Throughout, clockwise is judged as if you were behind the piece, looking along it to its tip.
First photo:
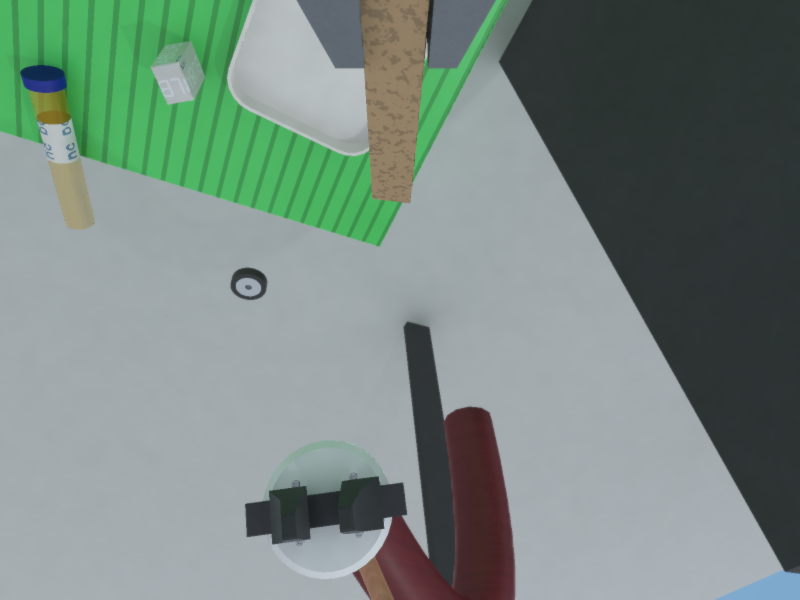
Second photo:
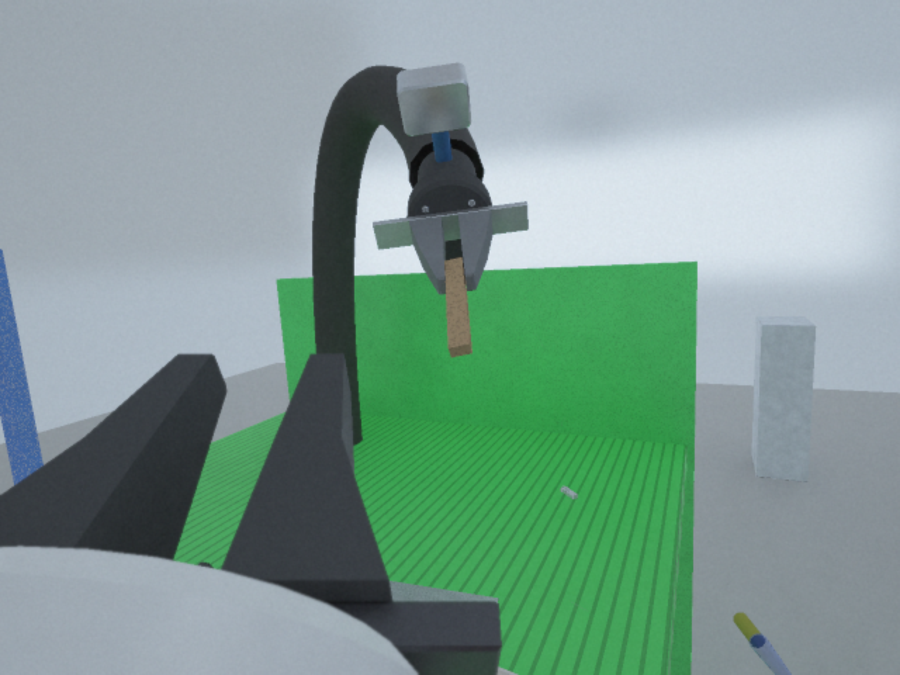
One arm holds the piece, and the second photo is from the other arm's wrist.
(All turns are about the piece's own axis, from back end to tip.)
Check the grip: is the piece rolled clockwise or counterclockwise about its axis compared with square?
Clockwise
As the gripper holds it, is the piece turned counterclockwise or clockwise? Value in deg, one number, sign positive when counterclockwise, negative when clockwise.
-7
